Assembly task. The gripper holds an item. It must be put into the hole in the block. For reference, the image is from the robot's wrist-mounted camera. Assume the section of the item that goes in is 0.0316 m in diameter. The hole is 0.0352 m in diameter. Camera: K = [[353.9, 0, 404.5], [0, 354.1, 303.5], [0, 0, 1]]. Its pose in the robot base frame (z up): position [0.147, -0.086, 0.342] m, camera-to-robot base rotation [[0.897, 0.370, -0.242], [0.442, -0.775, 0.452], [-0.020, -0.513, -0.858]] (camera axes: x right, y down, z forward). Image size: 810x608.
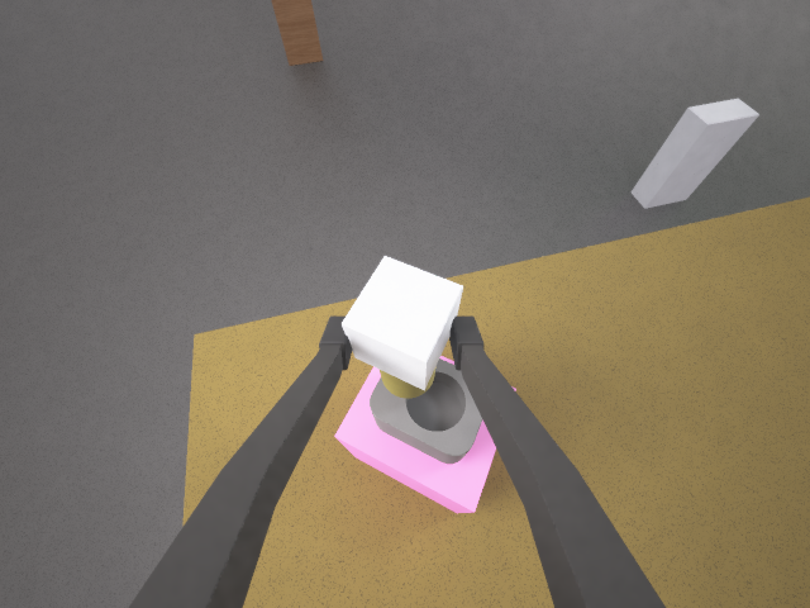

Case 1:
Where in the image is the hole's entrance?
[435, 400]
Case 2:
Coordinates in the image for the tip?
[407, 371]
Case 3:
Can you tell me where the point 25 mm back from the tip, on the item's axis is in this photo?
[406, 355]
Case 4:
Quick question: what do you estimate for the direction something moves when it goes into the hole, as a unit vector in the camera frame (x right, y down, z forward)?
[0.02, 0.51, 0.86]
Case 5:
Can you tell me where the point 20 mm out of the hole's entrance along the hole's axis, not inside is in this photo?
[437, 389]
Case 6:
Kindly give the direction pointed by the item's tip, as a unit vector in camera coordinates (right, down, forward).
[0.03, 0.49, 0.87]
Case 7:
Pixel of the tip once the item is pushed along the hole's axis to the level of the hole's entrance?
[408, 377]
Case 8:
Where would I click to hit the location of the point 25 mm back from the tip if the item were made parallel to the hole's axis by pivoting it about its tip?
[407, 354]
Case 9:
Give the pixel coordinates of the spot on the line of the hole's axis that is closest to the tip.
[436, 395]
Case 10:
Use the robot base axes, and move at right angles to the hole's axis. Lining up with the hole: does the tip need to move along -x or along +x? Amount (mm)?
+x, 20.7 mm
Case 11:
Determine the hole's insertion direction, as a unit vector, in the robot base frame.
[0.00, 0.00, -1.00]
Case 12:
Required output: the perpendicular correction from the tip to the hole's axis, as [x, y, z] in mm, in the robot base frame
[20.7, -5.4, 0.0]
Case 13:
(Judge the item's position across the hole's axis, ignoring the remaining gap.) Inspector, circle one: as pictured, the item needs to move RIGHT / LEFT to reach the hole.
Right
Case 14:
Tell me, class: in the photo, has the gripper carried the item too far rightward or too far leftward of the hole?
It has carried it too far leftward.
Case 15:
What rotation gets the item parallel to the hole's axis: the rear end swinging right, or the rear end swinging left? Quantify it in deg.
0°
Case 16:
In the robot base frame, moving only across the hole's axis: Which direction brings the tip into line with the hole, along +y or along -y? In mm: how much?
-y, 5.4 mm
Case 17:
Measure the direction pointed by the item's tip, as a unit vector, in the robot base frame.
[-0.01, 0.03, -1.00]
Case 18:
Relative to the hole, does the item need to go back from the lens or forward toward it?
Forward toward the lens, 12.5 mm.
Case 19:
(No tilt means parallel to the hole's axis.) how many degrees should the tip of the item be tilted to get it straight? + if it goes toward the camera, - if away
+2°
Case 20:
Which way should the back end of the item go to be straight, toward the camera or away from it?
Away from the camera, by 2°.
